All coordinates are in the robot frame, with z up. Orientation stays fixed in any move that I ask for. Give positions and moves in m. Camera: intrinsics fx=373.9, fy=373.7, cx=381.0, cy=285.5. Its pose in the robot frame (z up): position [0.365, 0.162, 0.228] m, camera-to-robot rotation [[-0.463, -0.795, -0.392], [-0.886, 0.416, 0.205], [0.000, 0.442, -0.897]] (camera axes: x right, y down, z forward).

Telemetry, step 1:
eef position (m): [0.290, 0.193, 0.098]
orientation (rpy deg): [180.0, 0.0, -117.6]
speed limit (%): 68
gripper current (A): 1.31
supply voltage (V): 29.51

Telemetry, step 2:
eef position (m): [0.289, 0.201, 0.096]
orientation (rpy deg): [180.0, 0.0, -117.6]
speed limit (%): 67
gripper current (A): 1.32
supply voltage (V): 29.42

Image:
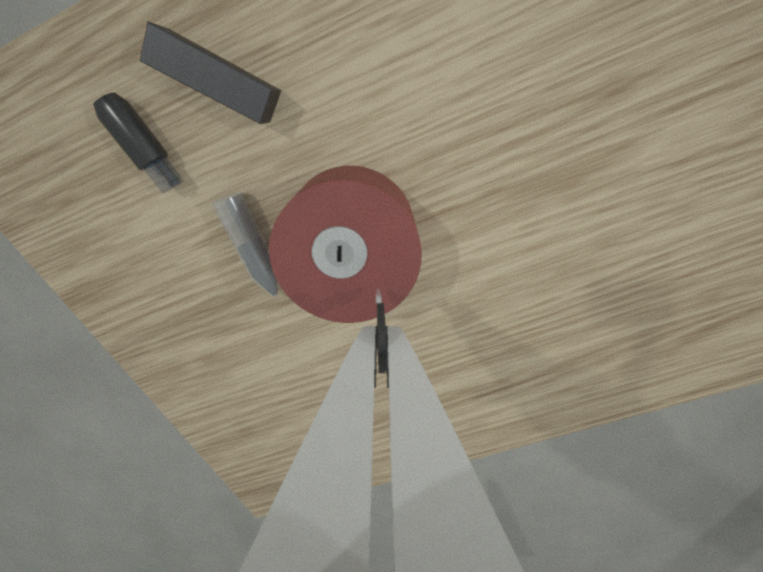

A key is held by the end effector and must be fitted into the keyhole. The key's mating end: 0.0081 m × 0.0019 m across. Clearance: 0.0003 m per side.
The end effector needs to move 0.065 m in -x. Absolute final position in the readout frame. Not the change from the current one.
[0.224, 0.201, 0.096]
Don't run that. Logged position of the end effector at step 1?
[0.290, 0.193, 0.098]
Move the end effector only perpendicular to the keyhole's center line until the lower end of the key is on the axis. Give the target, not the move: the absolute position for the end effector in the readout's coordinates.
[0.313, 0.210, 0.096]
